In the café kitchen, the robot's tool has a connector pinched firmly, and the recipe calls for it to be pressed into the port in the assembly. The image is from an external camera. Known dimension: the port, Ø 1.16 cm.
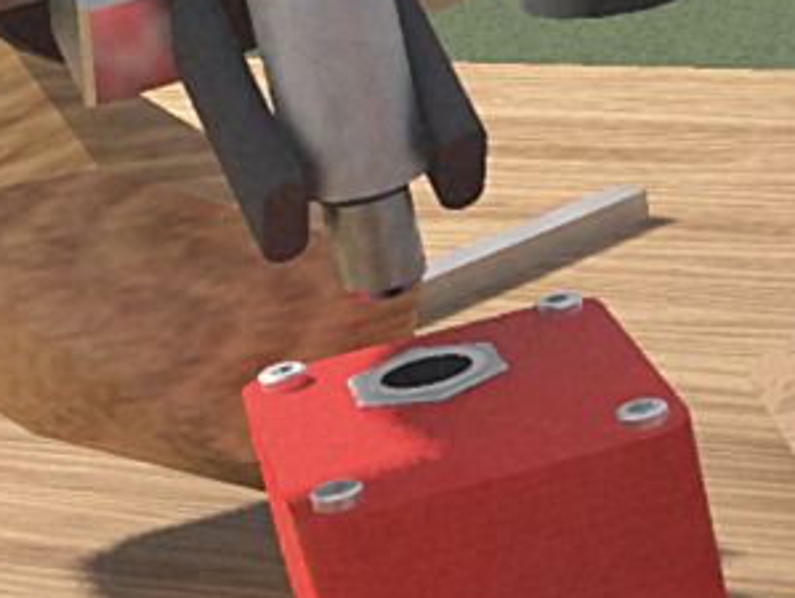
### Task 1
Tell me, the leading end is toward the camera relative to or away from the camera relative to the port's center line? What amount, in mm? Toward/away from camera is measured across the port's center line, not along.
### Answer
toward, 0.4 mm
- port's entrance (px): (426, 371)
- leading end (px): (386, 290)
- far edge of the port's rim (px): (423, 357)
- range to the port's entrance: 43.3 cm
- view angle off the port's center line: 72°
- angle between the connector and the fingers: 51°
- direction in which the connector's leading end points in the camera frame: [0.18, 0.91, 0.37]
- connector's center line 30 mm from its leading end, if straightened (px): (329, 50)
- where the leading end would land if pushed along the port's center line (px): (406, 377)
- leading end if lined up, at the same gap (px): (406, 284)
